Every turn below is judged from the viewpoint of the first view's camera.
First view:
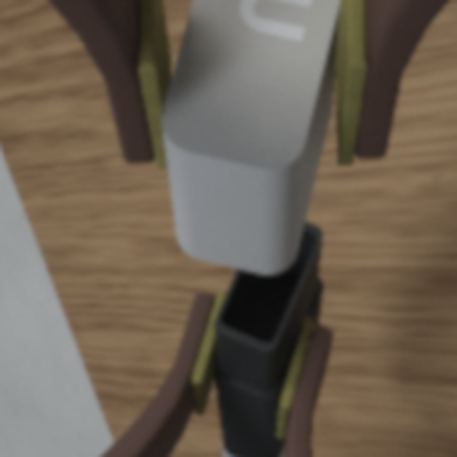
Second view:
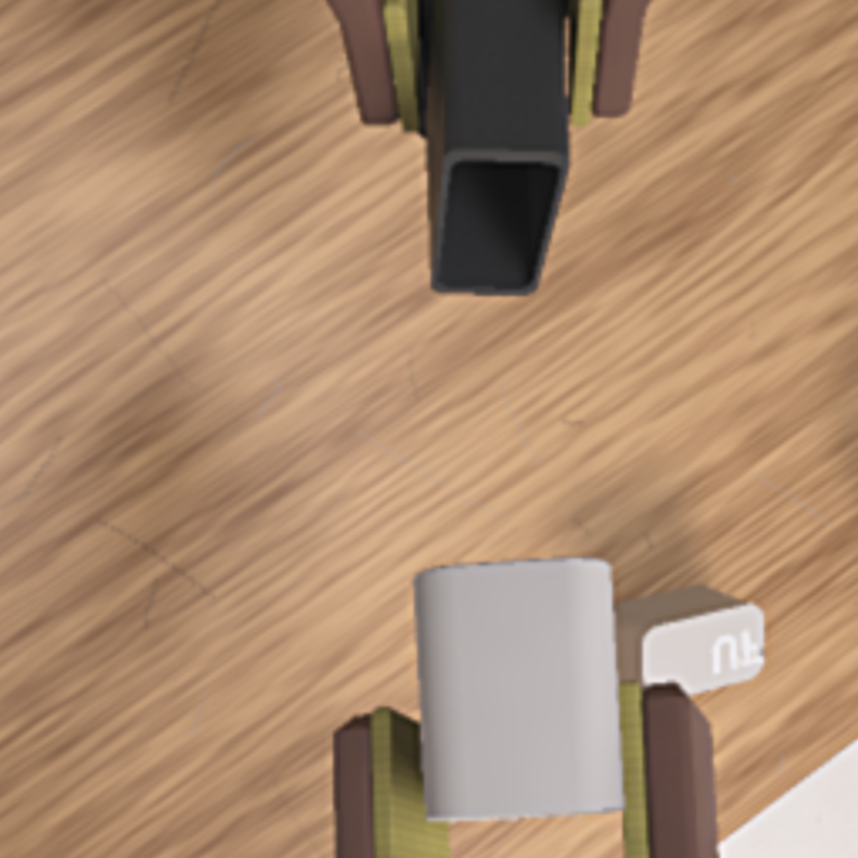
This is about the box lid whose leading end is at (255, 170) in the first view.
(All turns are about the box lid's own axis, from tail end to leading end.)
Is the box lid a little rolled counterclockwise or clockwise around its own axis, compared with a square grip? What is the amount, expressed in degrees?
Clockwise, 14 degrees
